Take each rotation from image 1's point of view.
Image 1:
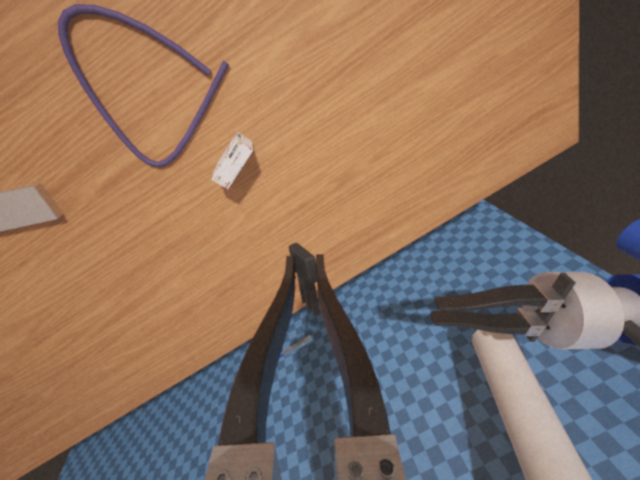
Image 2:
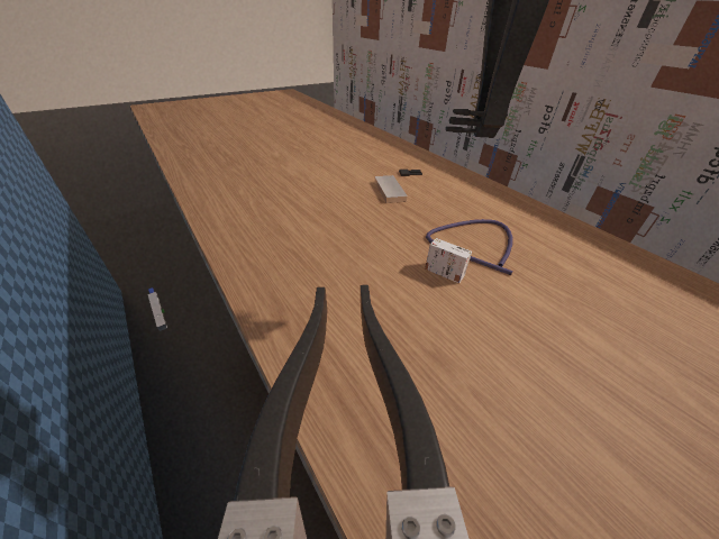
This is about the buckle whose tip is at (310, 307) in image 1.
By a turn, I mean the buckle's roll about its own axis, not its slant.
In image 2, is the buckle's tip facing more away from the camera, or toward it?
Toward

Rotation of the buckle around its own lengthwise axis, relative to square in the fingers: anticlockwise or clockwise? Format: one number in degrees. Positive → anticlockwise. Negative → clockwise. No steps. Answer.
29
